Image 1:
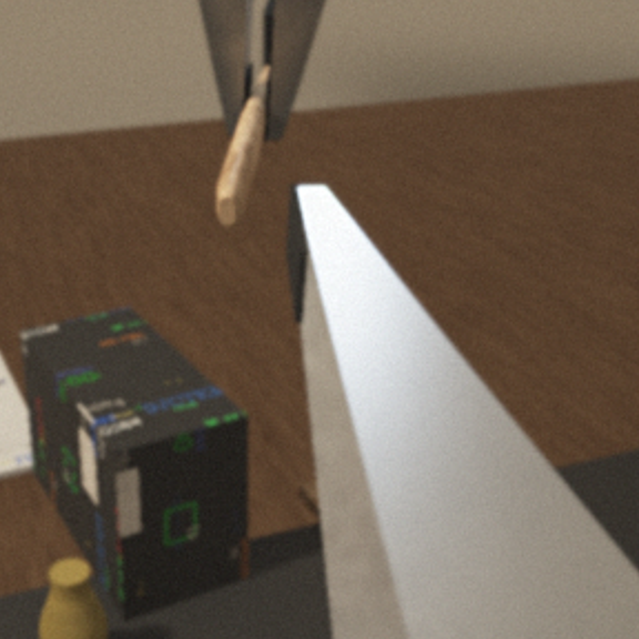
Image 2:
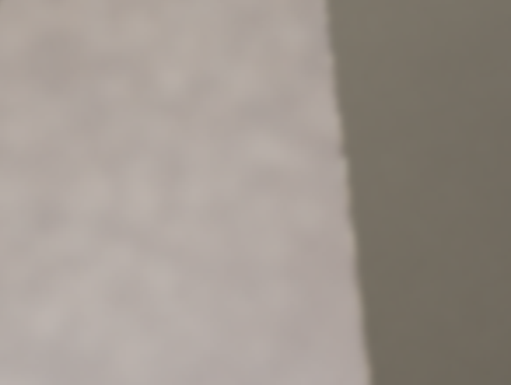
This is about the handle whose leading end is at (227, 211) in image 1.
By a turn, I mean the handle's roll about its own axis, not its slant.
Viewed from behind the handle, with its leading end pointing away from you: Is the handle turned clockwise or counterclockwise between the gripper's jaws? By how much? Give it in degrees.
Clockwise, 4°
